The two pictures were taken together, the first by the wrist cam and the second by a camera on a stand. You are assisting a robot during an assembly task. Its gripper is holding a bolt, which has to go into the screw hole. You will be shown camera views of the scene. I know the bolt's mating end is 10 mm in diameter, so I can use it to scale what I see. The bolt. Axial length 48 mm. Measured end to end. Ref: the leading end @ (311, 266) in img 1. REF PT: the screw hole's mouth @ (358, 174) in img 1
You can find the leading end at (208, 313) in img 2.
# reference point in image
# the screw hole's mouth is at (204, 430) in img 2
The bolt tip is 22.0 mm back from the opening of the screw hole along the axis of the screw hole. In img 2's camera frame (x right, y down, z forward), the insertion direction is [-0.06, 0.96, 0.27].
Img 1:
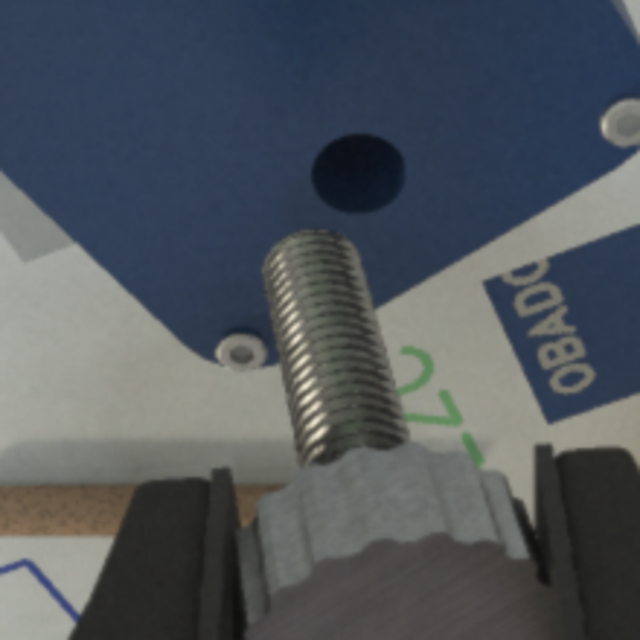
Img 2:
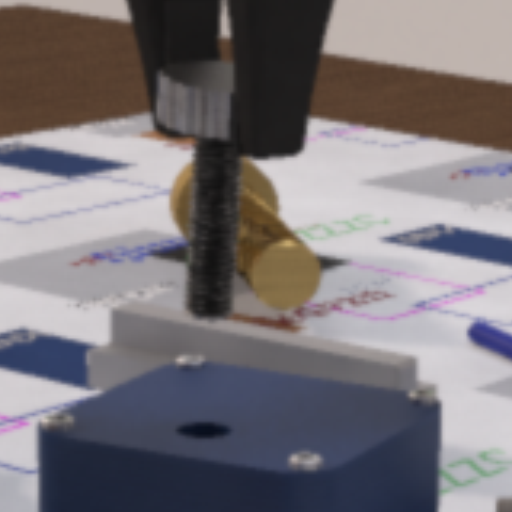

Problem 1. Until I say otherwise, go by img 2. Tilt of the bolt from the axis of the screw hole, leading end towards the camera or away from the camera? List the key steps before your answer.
If it were straight, the bolt would be seen about 76° from end-on
It's seen about 71° from end-on
Its tail end leans 76 - 71 = 5° towards the camera, so its leading end points away from the camera
Answer: away
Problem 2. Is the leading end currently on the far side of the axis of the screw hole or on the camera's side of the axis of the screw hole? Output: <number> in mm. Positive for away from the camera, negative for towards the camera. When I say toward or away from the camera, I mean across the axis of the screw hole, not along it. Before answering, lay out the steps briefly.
Img 2: leading end at (208, 313), screw hole at (204, 430)
Img 1: leading end at (311, 266), screw hole at (358, 174)
Let g be the gap along the axis, d the offset away from img 2's camera, and s the offset to the right in img 2
s ≈ 0.7 mm
In img 2 it looks 23.1 mm out along the axis: 0.96 g + 0.28 d = 23.1
In img 1 it looks -5.7 mm across the axis (right is positive): -0.85 d + 0.52 s = -5.7
Solving: g = 22.0 mm, d = 7.1 mm
Answer: 7.1
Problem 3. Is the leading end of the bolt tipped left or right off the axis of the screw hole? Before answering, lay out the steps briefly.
Leading end at (208, 313)
30 mm back along its center line: (217, 167)
If it were straight, that would be at (208, 163)
The difference has a component of 8.5 px right
At about 5.25 px/mm, that's 8.5 / 5.25 = 1.6 mm
Its tail end leans asin(1.6 / 30) = 3° that way, so its leading end points left
Answer: left
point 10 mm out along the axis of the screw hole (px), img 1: (364, 225)
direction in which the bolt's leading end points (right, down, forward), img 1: [-0.19, -0.61, 0.77]
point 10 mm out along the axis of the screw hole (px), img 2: (204, 381)
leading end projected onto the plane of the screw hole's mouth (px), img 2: (207, 420)
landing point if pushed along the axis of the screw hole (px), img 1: (304, 148)
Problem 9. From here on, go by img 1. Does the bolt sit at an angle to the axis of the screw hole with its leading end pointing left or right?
left
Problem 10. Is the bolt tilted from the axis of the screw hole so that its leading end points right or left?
left
